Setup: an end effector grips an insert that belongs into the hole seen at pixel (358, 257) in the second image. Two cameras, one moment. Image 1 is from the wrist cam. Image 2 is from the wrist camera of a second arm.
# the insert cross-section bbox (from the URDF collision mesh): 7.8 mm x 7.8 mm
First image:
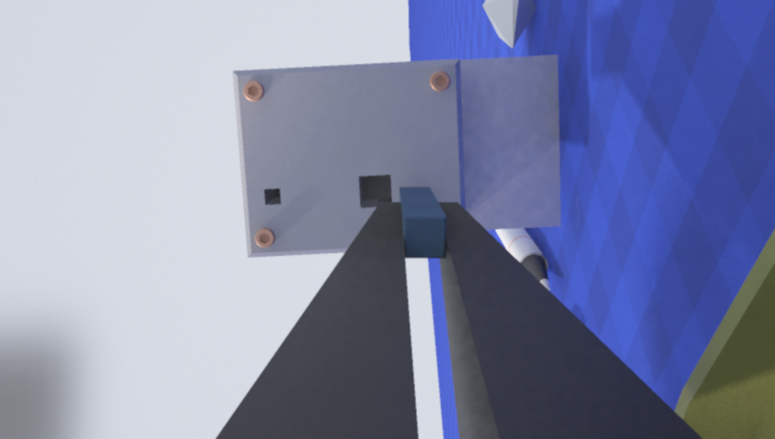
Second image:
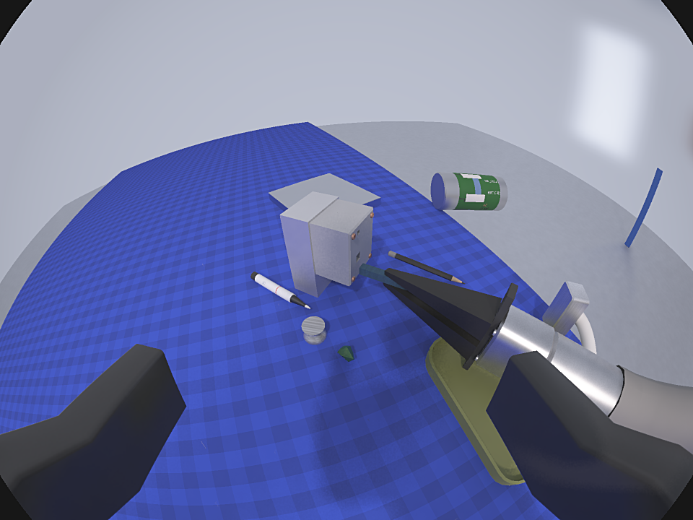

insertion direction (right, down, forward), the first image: [0.00, -0.15, 0.99]
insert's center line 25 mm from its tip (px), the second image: (386, 276)
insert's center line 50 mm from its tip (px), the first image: (423, 234)
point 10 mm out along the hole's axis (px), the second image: (368, 260)
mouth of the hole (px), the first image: (375, 191)
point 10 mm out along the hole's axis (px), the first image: (374, 195)
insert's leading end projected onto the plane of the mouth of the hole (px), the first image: (413, 200)
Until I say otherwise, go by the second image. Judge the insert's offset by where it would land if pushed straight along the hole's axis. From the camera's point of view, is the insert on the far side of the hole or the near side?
The far side
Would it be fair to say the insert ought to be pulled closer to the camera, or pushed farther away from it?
pulled
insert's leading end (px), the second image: (360, 268)
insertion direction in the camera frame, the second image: [-0.89, -0.29, 0.37]
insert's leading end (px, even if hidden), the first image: (414, 202)
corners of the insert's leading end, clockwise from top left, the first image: (400, 188), (428, 188), (427, 215), (400, 215)
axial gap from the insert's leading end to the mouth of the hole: 4.2 mm
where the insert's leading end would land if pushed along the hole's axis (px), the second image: (356, 267)
